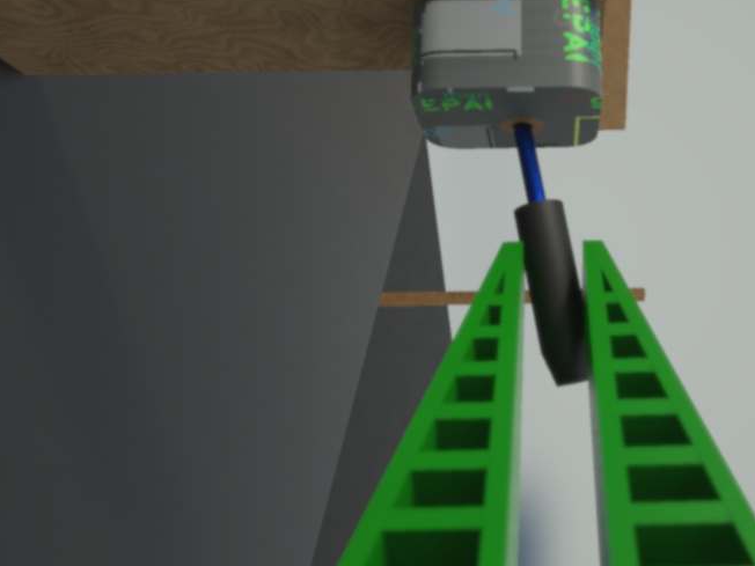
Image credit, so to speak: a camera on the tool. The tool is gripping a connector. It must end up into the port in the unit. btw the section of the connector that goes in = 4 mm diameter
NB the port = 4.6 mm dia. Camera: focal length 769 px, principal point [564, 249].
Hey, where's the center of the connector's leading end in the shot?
[522, 127]
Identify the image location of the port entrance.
[522, 126]
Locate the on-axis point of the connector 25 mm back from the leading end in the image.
[544, 239]
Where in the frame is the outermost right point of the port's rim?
[533, 126]
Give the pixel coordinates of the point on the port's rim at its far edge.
[522, 130]
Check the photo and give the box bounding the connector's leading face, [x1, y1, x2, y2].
[515, 124, 528, 130]
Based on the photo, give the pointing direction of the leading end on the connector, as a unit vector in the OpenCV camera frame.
[-0.20, -0.96, 0.22]
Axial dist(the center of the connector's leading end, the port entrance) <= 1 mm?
yes
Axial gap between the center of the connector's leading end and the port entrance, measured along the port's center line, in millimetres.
0.4 mm
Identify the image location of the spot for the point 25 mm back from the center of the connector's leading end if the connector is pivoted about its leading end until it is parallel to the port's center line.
[523, 241]
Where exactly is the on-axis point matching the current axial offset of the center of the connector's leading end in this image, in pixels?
[522, 128]
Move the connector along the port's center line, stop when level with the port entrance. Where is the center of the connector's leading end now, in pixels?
[522, 125]
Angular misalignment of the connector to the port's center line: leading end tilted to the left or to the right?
left
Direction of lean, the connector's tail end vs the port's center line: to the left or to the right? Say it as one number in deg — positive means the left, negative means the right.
-10
